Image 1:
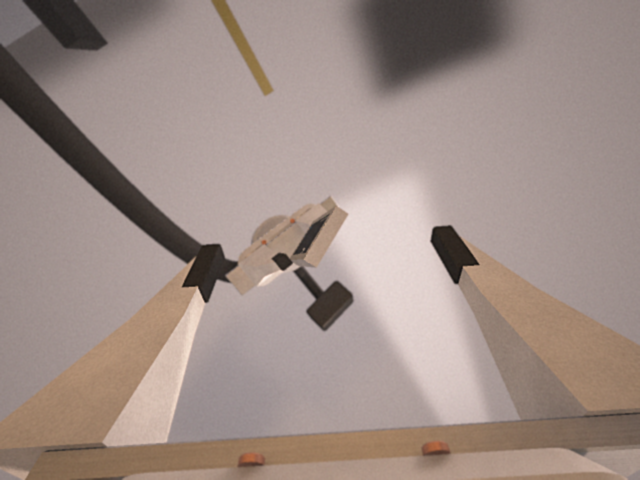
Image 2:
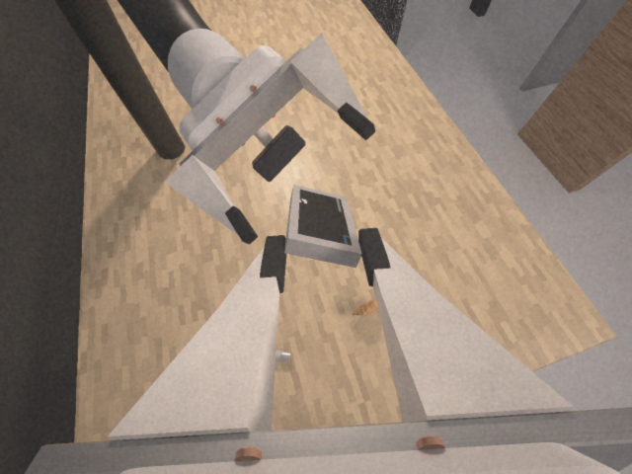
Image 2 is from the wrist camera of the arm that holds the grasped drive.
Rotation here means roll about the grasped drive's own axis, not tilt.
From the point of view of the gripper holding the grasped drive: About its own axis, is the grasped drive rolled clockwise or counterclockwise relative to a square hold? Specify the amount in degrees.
20 degrees clockwise
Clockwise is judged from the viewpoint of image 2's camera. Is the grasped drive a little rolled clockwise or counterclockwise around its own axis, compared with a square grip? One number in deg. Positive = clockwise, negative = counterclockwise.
20
